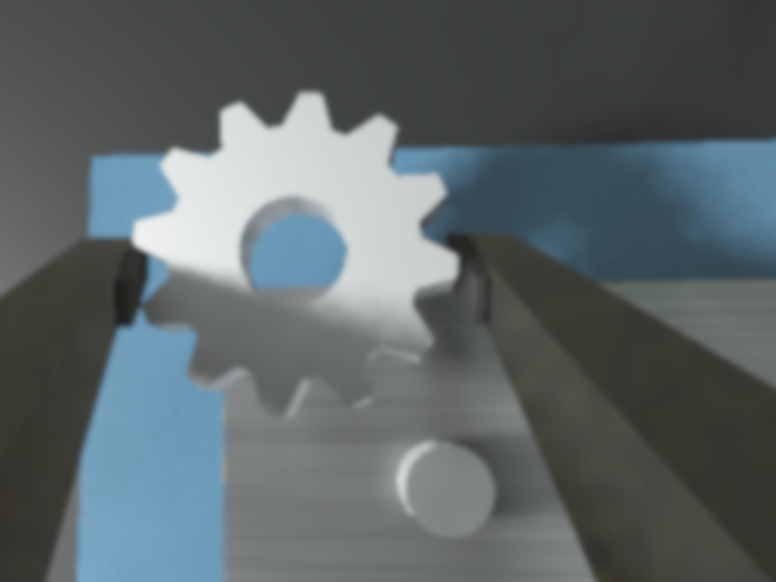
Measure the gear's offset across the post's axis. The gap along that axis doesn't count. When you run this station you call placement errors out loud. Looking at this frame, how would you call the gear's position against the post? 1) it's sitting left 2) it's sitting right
1

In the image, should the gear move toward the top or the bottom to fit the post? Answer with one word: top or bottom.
bottom

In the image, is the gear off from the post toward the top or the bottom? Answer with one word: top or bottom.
top
